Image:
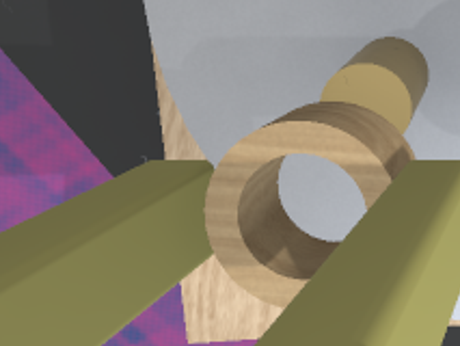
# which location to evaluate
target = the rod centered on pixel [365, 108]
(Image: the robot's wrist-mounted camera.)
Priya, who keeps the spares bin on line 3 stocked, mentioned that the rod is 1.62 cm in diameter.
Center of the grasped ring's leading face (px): [335, 186]
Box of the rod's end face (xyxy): [319, 63, 411, 152]
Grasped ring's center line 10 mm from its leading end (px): [319, 201]
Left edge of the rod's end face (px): [319, 109]
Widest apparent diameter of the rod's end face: 93 px
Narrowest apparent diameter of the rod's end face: 88 px
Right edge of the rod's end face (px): [411, 107]
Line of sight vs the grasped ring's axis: 21 degrees
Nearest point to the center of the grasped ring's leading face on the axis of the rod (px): [363, 111]
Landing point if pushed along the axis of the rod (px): [338, 181]

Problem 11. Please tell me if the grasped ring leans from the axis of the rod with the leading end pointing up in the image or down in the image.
Down

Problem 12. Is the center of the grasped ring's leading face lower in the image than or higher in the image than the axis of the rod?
Lower

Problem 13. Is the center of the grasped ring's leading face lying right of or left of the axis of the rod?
Left

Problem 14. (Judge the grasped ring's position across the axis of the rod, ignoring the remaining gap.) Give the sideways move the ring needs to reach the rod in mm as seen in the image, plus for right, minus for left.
+5.4 mm
